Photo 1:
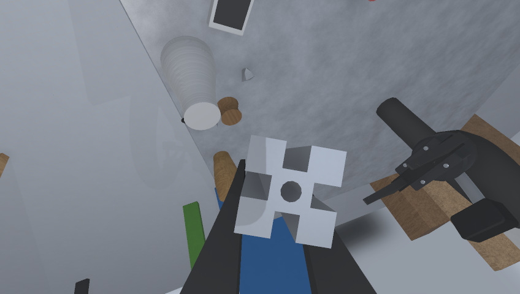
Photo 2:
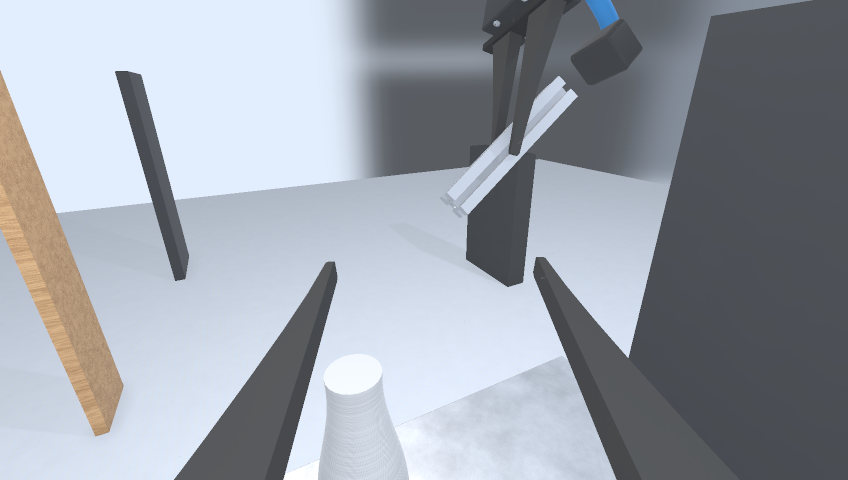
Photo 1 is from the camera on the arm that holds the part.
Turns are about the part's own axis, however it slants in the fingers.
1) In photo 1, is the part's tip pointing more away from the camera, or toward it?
Away
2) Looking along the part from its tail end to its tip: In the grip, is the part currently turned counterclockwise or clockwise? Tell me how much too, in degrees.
11° clockwise
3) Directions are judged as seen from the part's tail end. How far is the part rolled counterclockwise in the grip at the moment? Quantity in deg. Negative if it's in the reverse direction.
-11
